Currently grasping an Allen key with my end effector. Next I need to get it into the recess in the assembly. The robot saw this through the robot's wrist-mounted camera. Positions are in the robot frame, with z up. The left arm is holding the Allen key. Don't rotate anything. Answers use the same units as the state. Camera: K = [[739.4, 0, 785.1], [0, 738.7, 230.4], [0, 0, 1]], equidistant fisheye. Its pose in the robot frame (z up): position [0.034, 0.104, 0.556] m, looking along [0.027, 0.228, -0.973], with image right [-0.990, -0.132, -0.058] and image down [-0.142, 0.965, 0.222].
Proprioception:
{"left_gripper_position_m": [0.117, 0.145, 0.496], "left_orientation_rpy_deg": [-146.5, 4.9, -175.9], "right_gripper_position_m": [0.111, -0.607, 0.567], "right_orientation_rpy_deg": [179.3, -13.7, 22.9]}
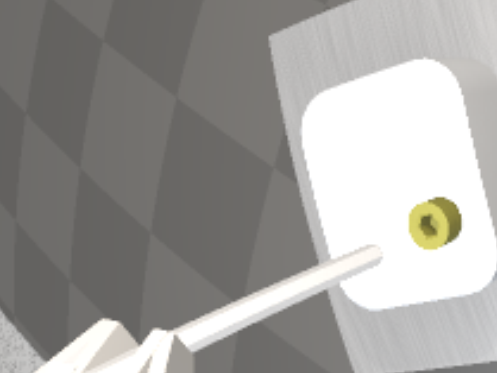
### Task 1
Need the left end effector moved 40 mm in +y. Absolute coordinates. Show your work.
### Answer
Now at [0.117, 0.145, 0.496]
Move by [0.000, 0.040, 0.000]
x: 0.117 + 0.000 = 0.117
y: 0.145 + 0.040 = 0.185
z: 0.496 + 0.000 = 0.496
So: [0.117, 0.185, 0.496]

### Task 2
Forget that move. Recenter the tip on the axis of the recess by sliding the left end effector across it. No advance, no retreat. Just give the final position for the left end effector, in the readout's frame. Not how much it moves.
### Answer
[0.118, 0.145, 0.496]
